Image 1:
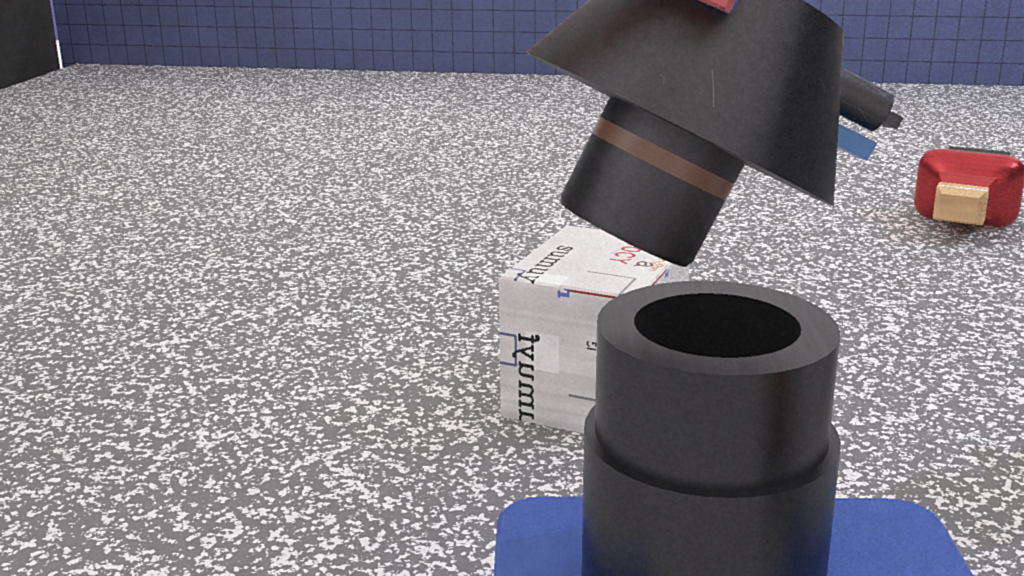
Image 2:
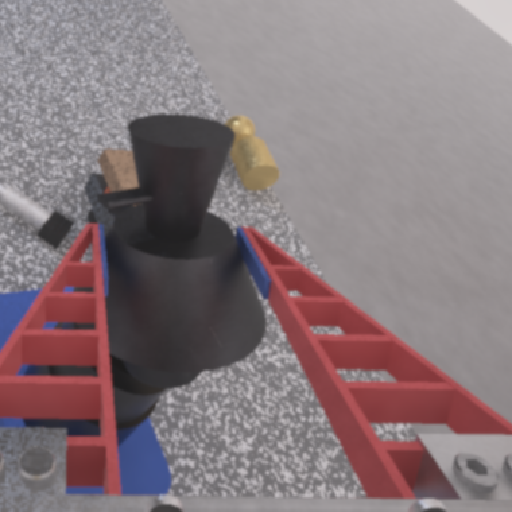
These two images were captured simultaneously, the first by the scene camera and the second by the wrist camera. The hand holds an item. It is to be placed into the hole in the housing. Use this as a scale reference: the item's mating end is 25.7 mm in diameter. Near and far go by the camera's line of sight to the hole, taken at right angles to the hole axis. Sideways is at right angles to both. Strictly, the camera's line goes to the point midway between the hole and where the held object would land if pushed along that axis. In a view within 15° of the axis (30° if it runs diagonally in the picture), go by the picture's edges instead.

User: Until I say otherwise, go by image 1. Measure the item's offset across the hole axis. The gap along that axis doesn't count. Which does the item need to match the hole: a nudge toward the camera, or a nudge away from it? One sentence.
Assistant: It needs a nudge toward the camera.
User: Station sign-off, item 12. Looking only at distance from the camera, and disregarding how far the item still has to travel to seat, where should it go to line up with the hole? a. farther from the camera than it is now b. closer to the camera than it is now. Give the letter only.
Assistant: b
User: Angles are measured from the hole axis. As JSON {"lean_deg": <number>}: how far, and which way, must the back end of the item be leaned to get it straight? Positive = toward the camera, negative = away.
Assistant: {"lean_deg": 14}
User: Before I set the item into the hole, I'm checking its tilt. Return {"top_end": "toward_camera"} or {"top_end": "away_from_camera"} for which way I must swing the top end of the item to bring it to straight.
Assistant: {"top_end": "toward_camera"}
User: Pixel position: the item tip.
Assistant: [623, 234]
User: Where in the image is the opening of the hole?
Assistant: [716, 323]
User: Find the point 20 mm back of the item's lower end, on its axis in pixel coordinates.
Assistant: [677, 130]
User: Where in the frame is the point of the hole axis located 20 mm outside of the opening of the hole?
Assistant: [723, 214]
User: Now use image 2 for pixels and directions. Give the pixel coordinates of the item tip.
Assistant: [161, 359]
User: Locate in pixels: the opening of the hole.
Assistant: [129, 334]
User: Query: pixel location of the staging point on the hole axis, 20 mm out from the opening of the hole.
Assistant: [154, 303]
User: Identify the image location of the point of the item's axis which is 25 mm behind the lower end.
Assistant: [167, 290]
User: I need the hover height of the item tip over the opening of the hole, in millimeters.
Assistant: 15.3
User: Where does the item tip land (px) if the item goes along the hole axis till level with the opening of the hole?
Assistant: [140, 382]
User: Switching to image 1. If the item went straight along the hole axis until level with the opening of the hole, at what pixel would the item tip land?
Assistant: [621, 315]
